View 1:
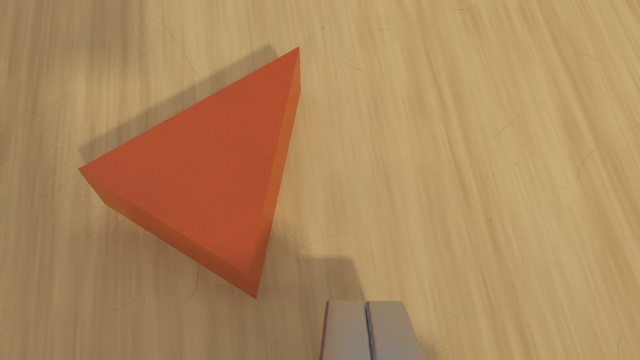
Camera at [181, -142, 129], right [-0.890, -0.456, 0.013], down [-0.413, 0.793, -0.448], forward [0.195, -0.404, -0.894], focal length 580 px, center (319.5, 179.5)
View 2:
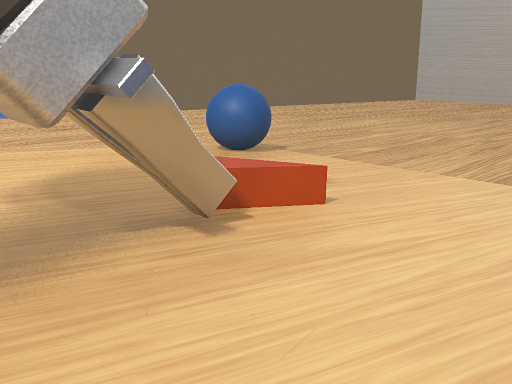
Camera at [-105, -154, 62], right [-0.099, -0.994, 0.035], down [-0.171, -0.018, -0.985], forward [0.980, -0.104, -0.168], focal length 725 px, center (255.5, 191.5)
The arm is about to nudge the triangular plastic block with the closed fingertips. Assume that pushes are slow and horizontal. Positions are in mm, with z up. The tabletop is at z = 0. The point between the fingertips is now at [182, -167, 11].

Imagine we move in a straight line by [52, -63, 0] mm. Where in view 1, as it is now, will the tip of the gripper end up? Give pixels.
[285, 31]

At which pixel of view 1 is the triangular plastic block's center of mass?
[217, 174]

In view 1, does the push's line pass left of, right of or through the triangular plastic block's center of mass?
Right of it

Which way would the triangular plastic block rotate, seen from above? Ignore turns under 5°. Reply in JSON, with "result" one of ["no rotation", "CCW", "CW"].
{"result": "CCW"}
